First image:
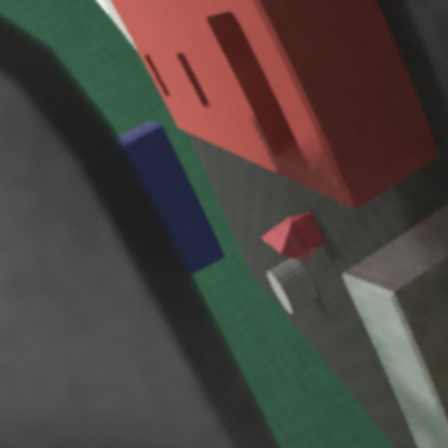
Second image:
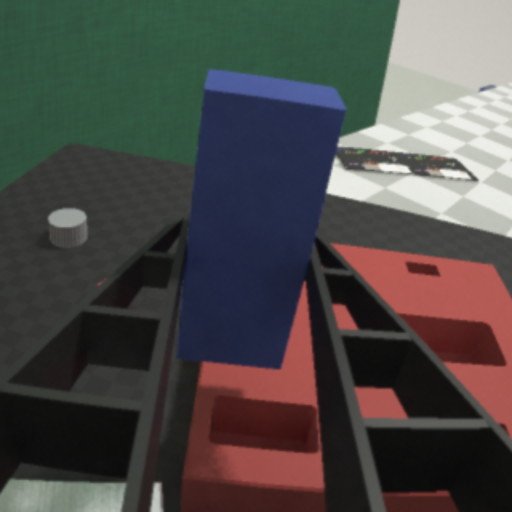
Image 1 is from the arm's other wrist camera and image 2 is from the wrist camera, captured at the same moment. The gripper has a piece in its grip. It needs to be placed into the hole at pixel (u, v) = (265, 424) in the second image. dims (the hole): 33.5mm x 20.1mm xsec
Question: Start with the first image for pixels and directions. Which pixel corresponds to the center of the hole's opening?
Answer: (256,89)
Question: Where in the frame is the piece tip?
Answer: (186,187)
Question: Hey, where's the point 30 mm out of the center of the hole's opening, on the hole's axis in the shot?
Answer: (124,163)
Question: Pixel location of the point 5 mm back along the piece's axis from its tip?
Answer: (165,198)
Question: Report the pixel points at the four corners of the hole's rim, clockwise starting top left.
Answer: (204,16), (232,10), (310,171), (274,156)
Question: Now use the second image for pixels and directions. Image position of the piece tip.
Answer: (229,343)
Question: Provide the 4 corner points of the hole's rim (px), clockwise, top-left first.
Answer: (214,394), (316,405), (319,454), (207,443)
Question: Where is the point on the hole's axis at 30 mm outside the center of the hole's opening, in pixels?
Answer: (280,354)
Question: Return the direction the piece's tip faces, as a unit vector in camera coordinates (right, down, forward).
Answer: [-0.14, 0.82, 0.55]
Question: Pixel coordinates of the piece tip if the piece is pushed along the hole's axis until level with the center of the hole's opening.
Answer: (223,388)
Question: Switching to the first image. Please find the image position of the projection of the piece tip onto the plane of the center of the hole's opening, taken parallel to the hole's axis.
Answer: (263,142)
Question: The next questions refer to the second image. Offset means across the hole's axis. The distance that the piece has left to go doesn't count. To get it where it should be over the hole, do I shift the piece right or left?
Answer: right
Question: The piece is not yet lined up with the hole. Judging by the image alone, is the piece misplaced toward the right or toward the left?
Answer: Toward the left
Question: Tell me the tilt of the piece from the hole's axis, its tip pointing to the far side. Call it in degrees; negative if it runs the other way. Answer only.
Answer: 1
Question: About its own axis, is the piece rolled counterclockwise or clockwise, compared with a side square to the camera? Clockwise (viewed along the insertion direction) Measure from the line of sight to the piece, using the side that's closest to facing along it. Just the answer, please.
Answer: counterclockwise
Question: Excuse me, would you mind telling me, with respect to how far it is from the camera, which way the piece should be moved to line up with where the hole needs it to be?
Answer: Nearer the camera
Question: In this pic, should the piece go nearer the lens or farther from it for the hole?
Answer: Nearer
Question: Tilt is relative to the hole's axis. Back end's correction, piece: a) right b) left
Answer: b
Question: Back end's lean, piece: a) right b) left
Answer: a
